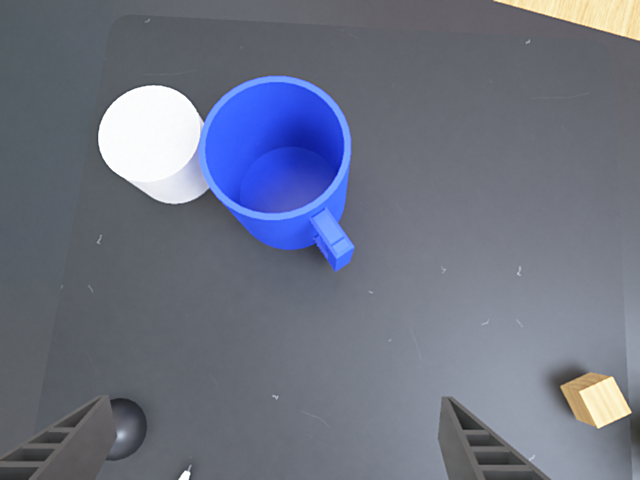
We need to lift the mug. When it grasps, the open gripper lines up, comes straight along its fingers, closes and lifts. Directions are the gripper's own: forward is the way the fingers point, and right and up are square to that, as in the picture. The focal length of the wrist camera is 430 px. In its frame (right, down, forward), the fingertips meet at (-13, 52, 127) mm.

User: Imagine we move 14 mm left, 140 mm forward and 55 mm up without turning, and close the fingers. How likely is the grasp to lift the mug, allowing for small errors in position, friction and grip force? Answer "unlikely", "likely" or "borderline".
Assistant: likely
